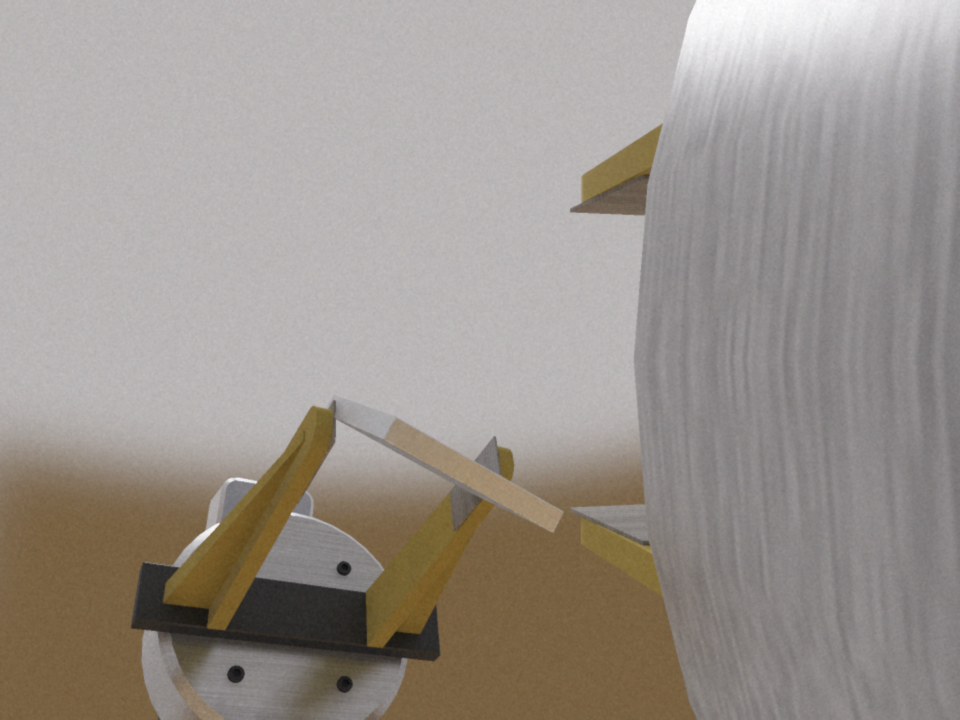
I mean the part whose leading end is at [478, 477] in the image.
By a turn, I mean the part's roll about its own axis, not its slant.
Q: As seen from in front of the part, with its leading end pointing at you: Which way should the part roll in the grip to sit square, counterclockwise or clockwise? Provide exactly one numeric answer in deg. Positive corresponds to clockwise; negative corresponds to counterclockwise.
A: -16

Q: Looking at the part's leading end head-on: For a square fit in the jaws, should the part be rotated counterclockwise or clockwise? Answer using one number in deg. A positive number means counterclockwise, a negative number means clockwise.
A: 16

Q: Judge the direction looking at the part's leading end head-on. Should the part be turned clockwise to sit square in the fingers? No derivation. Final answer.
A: no

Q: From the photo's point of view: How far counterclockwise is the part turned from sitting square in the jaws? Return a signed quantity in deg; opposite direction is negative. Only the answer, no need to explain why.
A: -16
